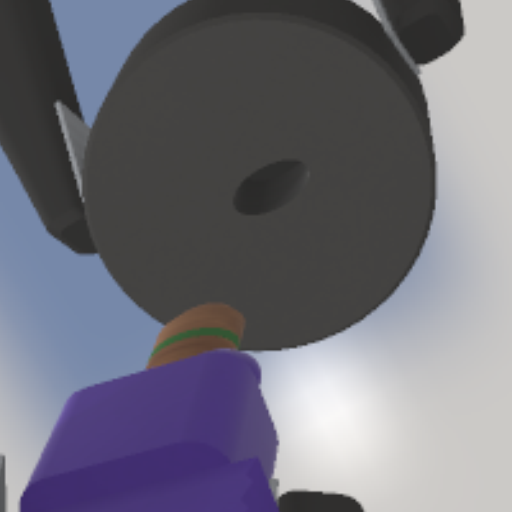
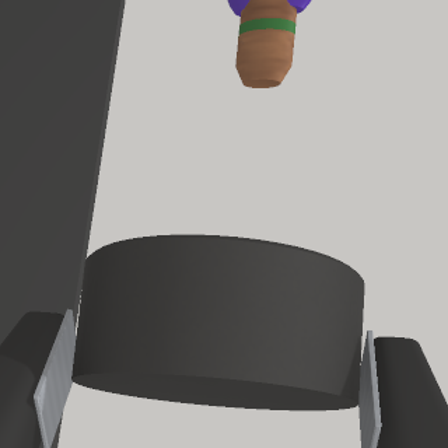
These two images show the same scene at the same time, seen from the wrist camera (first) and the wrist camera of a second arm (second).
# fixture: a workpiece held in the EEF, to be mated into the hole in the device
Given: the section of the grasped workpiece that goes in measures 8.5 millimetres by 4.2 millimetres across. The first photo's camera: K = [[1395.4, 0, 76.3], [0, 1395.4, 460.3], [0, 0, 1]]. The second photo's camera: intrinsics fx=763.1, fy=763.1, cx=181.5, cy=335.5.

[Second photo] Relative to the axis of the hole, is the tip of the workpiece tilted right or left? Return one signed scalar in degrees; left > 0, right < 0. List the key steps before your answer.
Tip at [261, 83]
10 mm back along its center line: [267, 20]
If it were straight, that would be at [266, 21]
The difference has a component of 1.2 px right
At about 6.72 px/mm, that's 1.2 / 6.72 = 0.2 mm
Its rear end leans asin(0.2 / 10) = 1° that way, so its tip points left
Final answer: +1
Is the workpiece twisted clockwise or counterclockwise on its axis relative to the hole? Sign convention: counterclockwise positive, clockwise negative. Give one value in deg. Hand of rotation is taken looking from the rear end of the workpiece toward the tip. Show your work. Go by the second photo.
Across its tip, its midline runs from [243, 84] to [280, 83]
Matched to the hole, that would run from [243, 82] to [280, 84]
So it's rolled about 11° clockwise
Final answer: -11
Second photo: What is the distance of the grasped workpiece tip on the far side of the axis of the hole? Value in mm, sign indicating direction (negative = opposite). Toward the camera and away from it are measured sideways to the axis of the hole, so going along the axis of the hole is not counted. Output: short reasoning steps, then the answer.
The second photo: tip at [261, 83], hole at [210, 275]
The first photo: tip at [204, 318], hole at [270, 187]
Let g be the gap along the axis, d the offset away from the second photo's camera, and s the offset to the right in the second photo
s ≈ 5.1 mm
In the second photo it looks 28.7 mm out along the axis: 0.97 g - 0.25 d + 0.01 s = 28.7
In the first photo it looks 12.6 mm out along the axis: 0.34 g + 0.7 d + 0.63 s = 12.6
Solving: g = 29.3 mm, d = -0.8 mm
Final answer: -0.8
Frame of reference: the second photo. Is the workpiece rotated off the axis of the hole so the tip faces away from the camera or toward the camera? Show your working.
Tip at [261, 83]
10 mm back along its center line: [267, 20]
If it were straight, that would be at [266, 21]
The difference has a component of 1.4 px toward the camera
At about 3.9 px/mm, that's 1.4 / 3.9 = 0.4 mm
Its rear end leans asin(0.4 / 10) = 2° that way, so its tip points away from the camera
Final answer: away
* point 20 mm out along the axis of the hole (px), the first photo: [259, 257]
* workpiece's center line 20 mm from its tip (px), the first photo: [173, 417]
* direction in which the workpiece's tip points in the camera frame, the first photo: [0.21, -0.49, 0.85]
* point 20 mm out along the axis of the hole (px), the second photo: [221, 143]
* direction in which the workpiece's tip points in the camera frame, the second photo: [-0.11, 0.99, -0.13]
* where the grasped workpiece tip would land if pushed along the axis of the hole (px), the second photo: [246, 277]
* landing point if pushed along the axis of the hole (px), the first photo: [229, 208]
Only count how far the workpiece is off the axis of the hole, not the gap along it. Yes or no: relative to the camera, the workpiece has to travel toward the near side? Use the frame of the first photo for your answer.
Yes
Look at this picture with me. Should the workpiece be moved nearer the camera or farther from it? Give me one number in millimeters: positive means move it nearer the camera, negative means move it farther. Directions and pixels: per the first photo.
+3.1 mm
